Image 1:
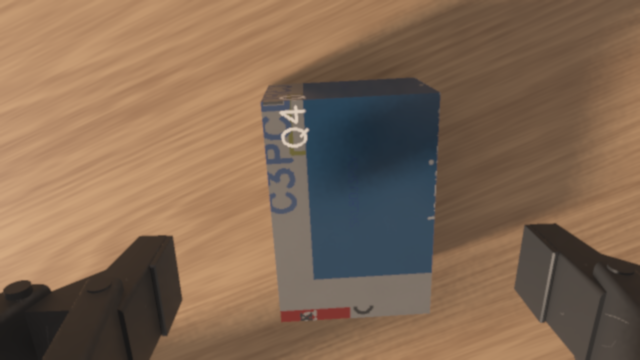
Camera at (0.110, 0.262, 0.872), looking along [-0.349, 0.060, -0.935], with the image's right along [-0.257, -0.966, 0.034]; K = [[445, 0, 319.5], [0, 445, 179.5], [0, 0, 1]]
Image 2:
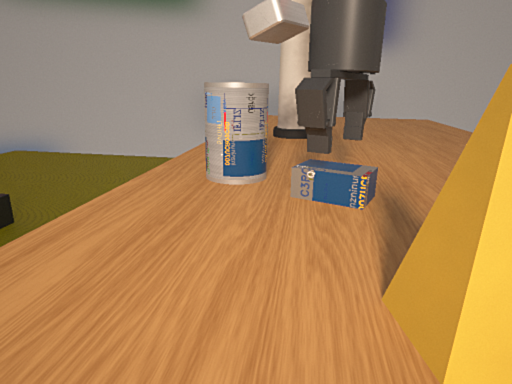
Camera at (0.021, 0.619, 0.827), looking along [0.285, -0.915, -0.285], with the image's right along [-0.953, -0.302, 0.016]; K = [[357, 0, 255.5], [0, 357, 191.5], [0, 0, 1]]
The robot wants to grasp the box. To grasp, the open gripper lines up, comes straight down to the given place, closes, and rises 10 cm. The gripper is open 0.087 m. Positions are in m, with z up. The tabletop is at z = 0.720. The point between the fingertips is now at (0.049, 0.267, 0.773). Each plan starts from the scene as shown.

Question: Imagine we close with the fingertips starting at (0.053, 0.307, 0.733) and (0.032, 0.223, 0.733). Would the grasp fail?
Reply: No

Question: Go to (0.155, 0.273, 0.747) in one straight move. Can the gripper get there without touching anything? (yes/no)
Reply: no

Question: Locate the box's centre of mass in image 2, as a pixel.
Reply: (334, 182)

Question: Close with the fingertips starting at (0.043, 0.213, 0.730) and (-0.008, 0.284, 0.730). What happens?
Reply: It slips out as the fingers close.

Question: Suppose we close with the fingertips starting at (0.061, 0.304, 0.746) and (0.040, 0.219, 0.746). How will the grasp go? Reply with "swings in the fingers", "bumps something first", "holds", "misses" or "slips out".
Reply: holds

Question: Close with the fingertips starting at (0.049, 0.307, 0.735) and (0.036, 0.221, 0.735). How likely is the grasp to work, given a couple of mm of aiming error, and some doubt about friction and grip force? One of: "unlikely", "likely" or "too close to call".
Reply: likely

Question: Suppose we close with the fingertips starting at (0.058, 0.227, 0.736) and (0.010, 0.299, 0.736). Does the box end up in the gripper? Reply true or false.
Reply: true

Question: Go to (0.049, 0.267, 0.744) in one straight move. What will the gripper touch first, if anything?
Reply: Nothing

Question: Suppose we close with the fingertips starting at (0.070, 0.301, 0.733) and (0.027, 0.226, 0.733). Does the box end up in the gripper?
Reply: Yes

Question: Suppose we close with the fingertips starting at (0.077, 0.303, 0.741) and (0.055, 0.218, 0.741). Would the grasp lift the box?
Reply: Yes
